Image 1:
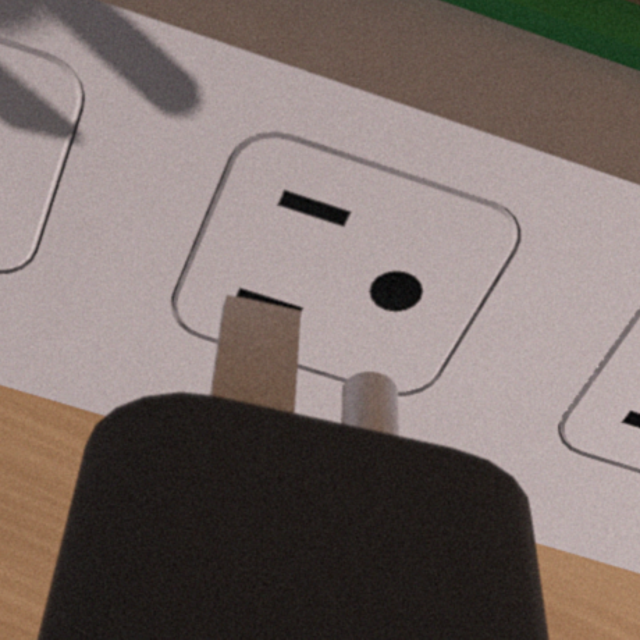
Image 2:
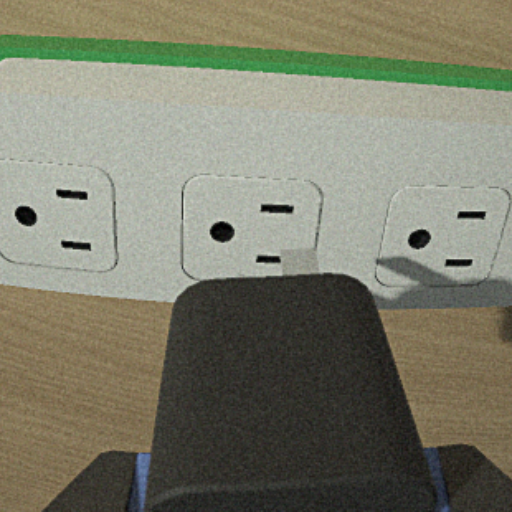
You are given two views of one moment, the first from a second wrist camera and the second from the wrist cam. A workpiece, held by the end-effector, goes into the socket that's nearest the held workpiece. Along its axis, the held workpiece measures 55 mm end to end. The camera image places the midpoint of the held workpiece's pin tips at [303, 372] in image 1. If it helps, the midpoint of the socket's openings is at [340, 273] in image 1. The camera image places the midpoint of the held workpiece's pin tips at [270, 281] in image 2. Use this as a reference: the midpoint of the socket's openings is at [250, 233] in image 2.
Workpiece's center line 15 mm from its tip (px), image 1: [294, 517]
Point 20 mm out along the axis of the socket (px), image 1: [340, 426]
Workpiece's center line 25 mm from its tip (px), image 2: [277, 372]
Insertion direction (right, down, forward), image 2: [-0.06, -0.35, 0.93]
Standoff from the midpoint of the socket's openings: 15.6 mm
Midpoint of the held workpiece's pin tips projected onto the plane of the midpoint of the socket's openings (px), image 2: [267, 236]
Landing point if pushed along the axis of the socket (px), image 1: [307, 258]

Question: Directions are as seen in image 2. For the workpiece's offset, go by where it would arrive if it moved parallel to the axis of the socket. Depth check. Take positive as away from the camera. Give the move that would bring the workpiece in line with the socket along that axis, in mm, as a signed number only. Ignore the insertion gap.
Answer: -1.0

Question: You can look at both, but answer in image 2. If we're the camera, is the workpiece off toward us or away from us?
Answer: away from us

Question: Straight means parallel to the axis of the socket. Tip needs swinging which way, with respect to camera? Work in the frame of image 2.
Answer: Toward the camera.

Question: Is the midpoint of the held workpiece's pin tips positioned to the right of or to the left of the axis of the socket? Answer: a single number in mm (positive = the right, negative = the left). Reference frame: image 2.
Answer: 3.5

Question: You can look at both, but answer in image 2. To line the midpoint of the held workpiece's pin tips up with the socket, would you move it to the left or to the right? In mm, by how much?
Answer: 3.5 mm left

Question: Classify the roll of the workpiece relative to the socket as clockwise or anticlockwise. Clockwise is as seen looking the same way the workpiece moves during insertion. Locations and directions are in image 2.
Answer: Anticlockwise

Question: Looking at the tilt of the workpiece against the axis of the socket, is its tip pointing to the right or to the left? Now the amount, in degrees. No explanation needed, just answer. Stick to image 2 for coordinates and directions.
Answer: 0°

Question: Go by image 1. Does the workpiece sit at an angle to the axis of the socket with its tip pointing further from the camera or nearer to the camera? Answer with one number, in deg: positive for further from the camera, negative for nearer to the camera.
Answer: -2

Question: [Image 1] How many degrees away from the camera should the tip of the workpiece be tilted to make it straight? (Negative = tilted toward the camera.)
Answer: 2°
